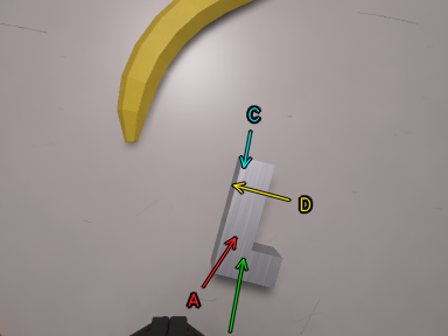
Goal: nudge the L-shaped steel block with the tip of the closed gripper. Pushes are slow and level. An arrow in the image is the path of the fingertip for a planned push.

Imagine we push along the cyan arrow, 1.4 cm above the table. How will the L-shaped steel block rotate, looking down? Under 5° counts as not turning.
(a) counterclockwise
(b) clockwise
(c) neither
c
